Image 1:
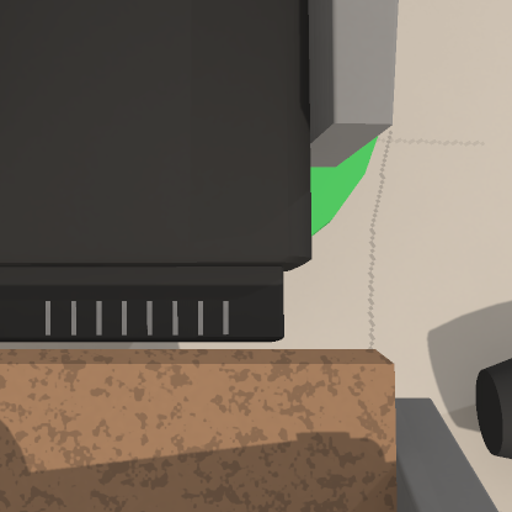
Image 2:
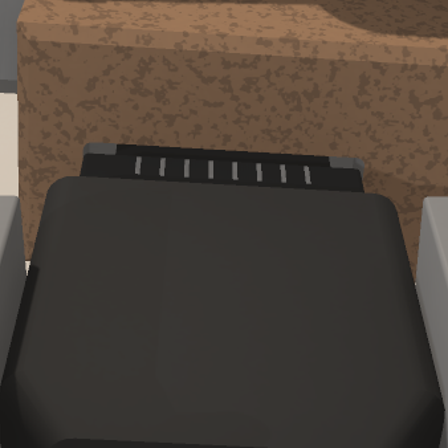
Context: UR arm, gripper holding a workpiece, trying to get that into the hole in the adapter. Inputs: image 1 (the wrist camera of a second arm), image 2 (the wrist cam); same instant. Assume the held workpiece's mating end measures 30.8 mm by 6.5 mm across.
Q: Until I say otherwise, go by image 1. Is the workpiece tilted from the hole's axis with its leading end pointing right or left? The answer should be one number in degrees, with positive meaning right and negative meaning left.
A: 0
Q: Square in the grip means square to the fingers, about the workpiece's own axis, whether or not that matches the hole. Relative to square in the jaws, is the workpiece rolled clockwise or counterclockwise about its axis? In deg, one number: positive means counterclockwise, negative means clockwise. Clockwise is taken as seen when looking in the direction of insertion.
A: -4
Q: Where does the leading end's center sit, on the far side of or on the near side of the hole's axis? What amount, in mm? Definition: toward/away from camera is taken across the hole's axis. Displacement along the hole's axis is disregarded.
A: 0 mm
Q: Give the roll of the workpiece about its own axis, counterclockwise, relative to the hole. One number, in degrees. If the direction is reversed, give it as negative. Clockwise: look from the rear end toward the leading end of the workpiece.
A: 0
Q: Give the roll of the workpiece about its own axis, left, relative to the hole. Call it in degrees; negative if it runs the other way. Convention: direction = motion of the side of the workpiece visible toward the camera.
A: 0
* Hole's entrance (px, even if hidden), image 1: (134, 354)
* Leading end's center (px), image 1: (136, 341)
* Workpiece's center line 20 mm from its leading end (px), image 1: (135, 155)
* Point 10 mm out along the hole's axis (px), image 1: (134, 261)
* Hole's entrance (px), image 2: (222, 177)
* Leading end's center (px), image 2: (220, 184)
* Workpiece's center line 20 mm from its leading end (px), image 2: (221, 294)
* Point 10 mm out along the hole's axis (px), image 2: (222, 228)
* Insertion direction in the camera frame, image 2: [-0.01, -0.45, 0.89]
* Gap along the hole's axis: 1 mm
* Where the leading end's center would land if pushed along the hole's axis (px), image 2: (220, 177)
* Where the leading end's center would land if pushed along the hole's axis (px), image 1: (136, 354)
